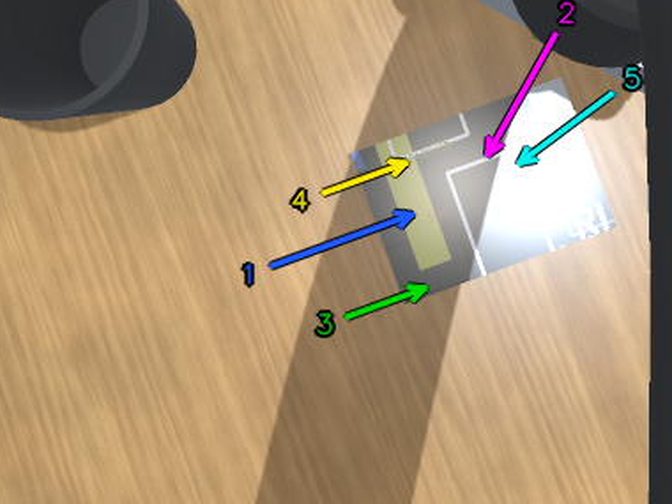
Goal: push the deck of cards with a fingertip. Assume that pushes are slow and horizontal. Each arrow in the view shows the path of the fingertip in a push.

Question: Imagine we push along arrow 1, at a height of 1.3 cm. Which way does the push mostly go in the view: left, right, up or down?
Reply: right

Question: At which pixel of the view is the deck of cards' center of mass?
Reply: [482, 189]

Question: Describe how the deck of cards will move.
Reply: It slides along with almost no turn.
